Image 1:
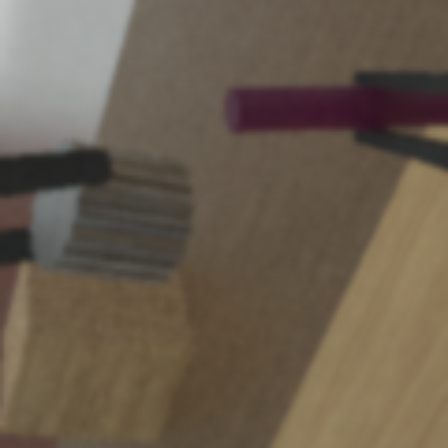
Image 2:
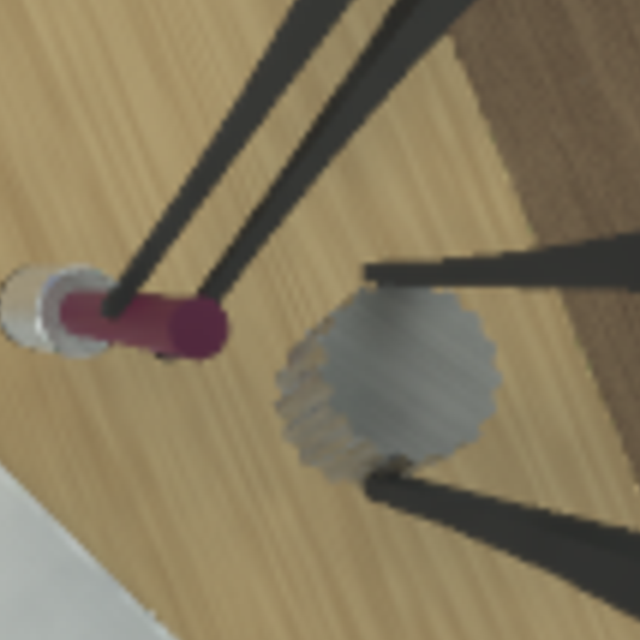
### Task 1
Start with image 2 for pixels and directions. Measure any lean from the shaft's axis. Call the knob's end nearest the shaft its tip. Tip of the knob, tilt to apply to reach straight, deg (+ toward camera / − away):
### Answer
7°
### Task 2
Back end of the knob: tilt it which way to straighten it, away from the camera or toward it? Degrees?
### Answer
Away from the camera, 7°
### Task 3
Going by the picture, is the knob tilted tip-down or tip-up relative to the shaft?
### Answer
tip-down
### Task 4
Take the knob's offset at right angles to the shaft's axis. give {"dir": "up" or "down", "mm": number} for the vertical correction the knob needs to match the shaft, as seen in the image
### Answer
{"dir": "up", "mm": 5}
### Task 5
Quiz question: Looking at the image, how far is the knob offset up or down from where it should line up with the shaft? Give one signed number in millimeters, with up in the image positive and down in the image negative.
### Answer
-5 mm
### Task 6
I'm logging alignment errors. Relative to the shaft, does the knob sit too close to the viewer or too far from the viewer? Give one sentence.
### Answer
It sits too far from the viewer.
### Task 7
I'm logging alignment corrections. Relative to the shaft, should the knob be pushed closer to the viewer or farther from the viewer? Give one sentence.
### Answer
It should be pushed closer to the viewer.
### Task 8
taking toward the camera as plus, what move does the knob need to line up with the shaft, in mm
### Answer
+14 mm
